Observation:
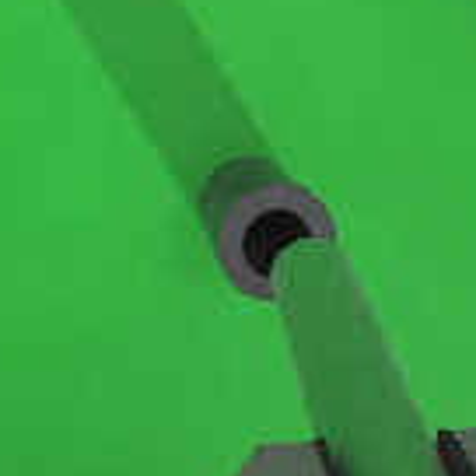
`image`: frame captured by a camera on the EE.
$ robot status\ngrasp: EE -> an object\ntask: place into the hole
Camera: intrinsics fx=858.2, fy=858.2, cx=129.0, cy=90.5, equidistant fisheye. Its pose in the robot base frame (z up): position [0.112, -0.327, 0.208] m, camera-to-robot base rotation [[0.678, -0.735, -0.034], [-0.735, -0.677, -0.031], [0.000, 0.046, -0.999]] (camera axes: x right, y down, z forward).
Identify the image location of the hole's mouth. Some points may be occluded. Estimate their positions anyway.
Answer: (277, 244)

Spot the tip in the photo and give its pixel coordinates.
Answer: (310, 273)

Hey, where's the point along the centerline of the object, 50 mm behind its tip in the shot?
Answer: (379, 463)

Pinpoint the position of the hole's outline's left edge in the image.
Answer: (242, 244)

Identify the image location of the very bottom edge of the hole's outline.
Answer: (276, 278)

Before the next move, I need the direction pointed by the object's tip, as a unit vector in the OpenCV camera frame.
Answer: [0.02, -0.27, 0.96]

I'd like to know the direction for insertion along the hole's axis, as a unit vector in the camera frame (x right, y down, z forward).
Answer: [0.00, -0.05, 1.00]

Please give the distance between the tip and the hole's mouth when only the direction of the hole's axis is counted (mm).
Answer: 24.2 mm

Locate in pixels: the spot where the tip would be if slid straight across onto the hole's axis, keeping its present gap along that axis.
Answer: (301, 275)

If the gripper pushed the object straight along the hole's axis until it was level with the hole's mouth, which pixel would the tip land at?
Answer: (285, 242)

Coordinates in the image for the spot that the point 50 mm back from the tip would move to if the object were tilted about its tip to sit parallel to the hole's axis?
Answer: (398, 381)

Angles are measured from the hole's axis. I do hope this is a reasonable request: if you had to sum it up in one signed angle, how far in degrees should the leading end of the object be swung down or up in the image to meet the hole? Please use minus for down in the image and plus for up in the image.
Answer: -13°

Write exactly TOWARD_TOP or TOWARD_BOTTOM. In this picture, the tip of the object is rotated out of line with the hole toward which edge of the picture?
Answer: TOWARD_TOP

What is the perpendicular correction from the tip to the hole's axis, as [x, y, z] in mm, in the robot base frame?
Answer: [-1.3, 1.1, 0.0]

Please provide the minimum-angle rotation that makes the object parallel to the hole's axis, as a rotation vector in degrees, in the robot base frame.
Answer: [-8, 10, 0]

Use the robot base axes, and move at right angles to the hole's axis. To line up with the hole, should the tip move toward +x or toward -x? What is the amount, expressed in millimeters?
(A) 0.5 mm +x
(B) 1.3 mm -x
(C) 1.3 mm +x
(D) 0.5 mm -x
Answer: B

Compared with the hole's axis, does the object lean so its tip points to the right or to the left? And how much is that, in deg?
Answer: right, 1 degree
